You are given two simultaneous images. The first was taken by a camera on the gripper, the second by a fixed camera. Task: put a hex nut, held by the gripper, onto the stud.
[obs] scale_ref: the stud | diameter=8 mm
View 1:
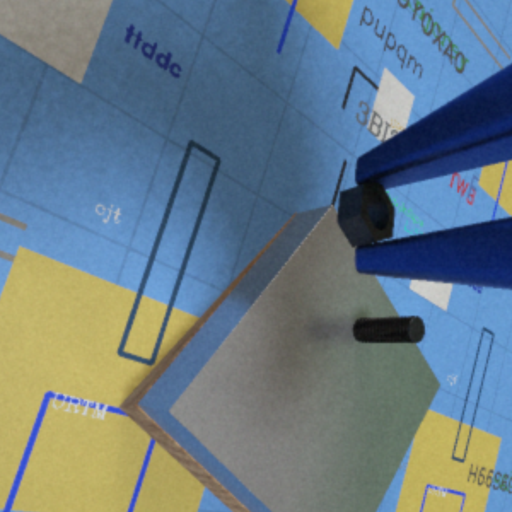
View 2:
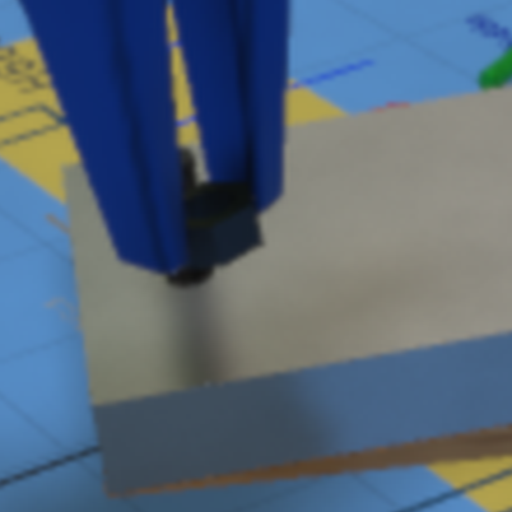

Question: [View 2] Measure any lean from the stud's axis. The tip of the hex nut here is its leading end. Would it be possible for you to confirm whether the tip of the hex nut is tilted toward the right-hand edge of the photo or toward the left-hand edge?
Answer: It is tilted toward the right-hand edge.

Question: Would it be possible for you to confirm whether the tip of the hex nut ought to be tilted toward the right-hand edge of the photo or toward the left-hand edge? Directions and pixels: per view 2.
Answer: It ought to be tilted toward the left-hand edge.

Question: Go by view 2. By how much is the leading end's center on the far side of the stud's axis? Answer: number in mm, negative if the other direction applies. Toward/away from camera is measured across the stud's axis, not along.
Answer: -41.7

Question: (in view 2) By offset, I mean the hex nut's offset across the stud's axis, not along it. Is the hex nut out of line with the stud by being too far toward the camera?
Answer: Yes

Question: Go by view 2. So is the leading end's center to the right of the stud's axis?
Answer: yes

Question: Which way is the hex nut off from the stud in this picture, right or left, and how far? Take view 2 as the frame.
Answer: Right, 5.1 mm
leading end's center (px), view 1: (354, 218)
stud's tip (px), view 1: (417, 329)
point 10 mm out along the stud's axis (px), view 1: (449, 329)
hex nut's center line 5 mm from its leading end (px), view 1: (372, 213)
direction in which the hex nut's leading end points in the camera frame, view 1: [-0.73, 0.07, 0.68]
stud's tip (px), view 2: (168, 156)
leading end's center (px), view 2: (219, 245)
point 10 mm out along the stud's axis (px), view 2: (158, 98)
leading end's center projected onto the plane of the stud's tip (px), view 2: (224, 275)
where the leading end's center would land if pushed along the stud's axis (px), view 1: (338, 221)
